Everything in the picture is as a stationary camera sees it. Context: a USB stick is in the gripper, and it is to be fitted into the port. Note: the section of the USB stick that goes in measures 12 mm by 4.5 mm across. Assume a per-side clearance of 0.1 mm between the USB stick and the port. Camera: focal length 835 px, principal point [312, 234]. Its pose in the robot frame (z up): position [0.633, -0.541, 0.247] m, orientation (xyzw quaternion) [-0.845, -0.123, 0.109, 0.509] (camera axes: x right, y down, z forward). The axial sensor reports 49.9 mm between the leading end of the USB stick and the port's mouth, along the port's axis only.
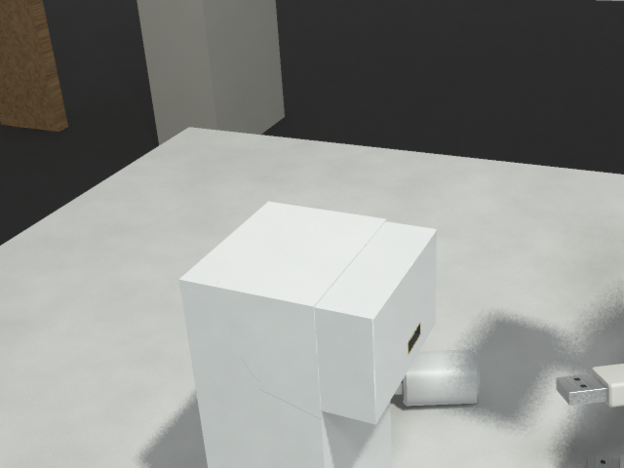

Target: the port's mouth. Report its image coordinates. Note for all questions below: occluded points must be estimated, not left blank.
[414, 338]

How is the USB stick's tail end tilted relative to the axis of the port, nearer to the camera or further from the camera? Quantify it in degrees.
Further, 24°

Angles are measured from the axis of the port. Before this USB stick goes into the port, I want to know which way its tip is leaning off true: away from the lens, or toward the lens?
Toward the lens

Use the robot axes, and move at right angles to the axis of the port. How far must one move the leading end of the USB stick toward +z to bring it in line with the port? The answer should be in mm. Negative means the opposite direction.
6.0

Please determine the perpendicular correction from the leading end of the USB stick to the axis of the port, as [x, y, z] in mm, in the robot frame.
[0.4, 3.3, 6.0]

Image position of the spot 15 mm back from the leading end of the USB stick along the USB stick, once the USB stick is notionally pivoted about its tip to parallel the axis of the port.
[612, 402]

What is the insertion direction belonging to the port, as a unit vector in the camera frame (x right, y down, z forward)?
[-0.90, -0.15, 0.40]

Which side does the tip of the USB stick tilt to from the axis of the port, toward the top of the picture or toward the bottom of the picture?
Down

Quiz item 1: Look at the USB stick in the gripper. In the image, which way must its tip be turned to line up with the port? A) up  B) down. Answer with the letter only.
A

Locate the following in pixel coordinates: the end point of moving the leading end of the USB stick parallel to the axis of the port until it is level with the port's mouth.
[411, 358]

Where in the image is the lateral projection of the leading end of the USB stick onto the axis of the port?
[566, 369]

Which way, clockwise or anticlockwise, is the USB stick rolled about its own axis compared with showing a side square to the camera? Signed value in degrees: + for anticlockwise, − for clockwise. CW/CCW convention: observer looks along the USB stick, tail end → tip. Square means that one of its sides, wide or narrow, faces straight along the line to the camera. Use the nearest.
26

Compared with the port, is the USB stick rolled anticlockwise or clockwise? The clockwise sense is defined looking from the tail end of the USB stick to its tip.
Clockwise

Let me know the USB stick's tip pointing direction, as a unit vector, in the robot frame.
[-0.92, -0.40, -0.02]

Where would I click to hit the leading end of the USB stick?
[562, 391]

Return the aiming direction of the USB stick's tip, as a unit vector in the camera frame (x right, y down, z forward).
[-0.99, 0.11, -0.04]

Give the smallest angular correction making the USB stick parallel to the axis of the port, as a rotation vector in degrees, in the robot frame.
[0, 1, -30]

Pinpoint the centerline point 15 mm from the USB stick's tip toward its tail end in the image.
[609, 385]
